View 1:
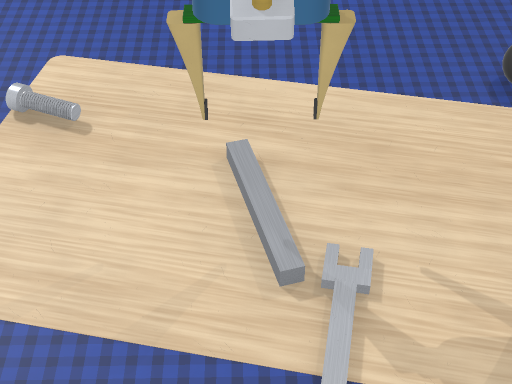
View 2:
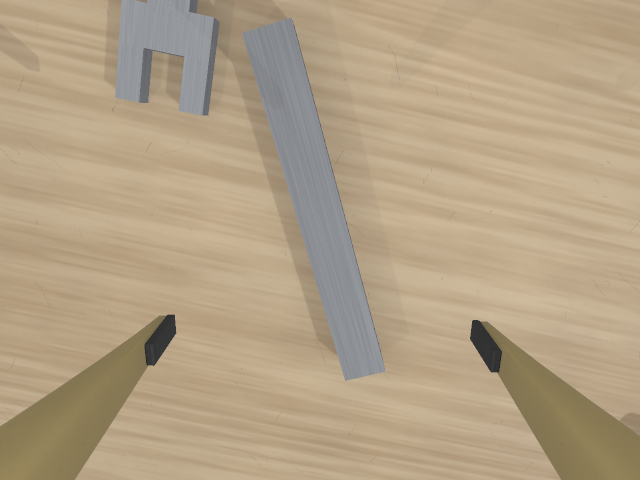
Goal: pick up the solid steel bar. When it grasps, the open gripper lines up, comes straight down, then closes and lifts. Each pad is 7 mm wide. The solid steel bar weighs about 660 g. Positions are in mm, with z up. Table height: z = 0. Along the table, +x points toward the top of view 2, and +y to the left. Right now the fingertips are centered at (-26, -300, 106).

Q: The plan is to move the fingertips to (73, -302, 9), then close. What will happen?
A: It swings in the fingers, since they grip too far from its center of mass.

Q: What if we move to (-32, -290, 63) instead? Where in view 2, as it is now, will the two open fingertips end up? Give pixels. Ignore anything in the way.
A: (187, 287) and (412, 291)

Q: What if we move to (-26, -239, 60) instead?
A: (66, 271) and (288, 275)

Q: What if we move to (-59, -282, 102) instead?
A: (137, 403) and (406, 409)

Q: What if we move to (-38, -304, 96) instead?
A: (201, 340) and (470, 346)

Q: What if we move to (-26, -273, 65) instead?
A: (142, 276) and (370, 280)

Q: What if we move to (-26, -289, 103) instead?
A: (146, 318) and (434, 324)

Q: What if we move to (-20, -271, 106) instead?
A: (81, 305) and (378, 310)
